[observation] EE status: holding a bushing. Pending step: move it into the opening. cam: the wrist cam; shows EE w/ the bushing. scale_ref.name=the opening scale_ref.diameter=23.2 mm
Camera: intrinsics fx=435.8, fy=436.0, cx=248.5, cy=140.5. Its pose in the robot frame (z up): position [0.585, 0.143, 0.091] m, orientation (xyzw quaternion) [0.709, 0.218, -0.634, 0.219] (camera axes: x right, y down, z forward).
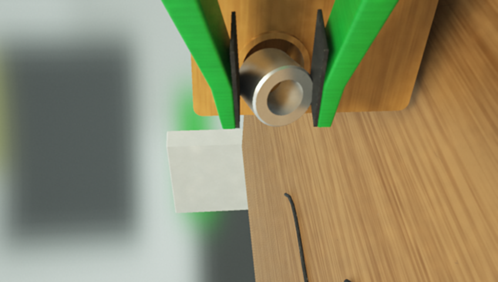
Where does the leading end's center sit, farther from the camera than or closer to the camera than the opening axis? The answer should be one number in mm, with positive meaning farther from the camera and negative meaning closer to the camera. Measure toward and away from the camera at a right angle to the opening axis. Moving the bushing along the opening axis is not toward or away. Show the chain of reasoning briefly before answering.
Leading end at (266, 77), opening at (273, 68)
Gap along the axis ≈ 11.4 mm
Pushed straight in, it lands at (261, 63)
Its miss has a component of 8.2 px closer to the camera
Scale that way ≈ 2.43 px/mm
Offset = 8.2 / 2.43 = 3.4 mm
Final answer: -3.4
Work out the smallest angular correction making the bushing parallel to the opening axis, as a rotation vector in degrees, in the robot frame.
[0, -15, -3]
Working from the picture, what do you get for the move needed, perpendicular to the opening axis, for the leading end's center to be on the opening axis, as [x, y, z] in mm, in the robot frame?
[0.0, -2.1, -4.4]
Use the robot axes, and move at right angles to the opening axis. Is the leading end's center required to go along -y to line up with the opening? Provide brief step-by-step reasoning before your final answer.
Move right ≈ 3.5 mm, along [0.00, 0.32, -0.95]
Move farther from the camera ≈ 3.4 mm, along [0.00, -0.95, -0.32]
y: 3.5 × 0.32 + 3.4 × -0.95 = -2.1 mm
Final answer: yes
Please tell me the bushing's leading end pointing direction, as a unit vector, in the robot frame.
[-0.97, -0.06, 0.25]
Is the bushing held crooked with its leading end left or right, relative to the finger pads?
left
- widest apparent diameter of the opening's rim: 63 px
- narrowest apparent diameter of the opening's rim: 56 px
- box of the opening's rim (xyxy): [242, 38, 304, 95]
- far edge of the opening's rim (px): (280, 93)
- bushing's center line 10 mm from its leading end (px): (277, 90)
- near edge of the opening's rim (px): (265, 40)
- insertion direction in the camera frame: [-0.10, -0.59, 0.80]
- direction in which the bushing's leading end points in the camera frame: [-0.35, -0.51, 0.78]
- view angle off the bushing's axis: 33°
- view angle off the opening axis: 28°
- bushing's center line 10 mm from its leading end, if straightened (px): (270, 92)
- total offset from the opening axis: 4.9 mm
